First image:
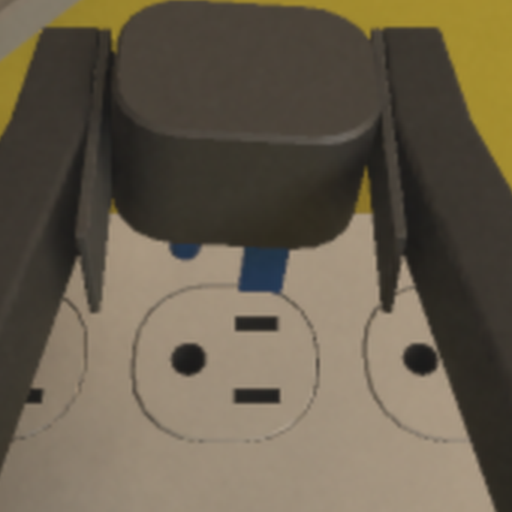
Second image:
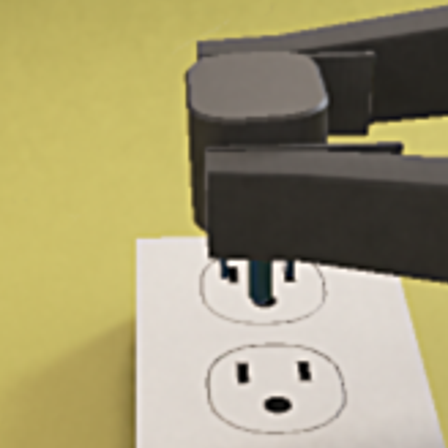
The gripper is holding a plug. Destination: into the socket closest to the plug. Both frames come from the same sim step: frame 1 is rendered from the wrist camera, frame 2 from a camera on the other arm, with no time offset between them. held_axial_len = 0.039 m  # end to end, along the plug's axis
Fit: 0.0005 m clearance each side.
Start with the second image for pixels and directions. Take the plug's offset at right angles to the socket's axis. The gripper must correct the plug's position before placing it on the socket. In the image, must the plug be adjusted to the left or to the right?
To the right
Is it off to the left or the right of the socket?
left
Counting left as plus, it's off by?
4 mm
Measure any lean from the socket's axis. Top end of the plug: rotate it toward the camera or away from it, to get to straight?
Toward
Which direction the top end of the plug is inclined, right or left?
It is inclined to the left.
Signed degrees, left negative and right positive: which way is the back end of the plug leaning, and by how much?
-2.5°
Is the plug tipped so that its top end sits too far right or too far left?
left
